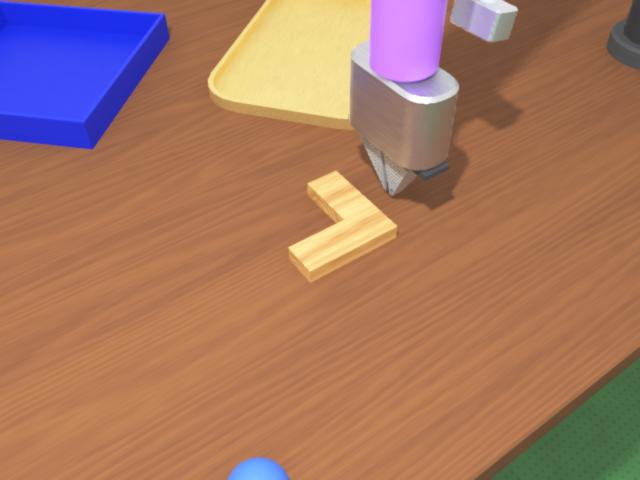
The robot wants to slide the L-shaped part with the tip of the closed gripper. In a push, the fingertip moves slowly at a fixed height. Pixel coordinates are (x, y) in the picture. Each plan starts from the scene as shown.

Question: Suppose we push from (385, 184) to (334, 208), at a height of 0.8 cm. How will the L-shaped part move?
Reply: It slides, and turns counterclockwise by about 15° (seen from above).

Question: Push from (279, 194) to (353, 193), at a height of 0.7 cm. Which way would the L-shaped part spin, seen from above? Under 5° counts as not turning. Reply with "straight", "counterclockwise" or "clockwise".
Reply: clockwise

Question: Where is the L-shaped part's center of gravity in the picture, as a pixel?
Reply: (342, 225)

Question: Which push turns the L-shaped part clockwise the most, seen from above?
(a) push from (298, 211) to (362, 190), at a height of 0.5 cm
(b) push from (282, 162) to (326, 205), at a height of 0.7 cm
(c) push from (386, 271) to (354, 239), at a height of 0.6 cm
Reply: (a)

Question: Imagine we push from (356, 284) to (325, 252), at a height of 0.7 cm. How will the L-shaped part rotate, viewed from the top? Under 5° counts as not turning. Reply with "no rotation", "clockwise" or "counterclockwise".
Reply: clockwise

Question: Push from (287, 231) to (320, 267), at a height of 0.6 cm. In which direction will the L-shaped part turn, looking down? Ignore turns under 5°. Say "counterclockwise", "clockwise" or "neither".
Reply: counterclockwise

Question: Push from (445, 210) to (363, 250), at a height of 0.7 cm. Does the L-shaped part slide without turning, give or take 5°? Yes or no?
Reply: No

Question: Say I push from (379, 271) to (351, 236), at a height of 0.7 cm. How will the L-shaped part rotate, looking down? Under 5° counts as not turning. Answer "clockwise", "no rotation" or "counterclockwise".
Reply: no rotation

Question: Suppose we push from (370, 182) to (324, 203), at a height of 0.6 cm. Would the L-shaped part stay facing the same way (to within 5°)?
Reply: No.

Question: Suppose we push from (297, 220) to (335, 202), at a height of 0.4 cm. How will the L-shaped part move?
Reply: It slides, and turns clockwise by about 20° (seen from above).
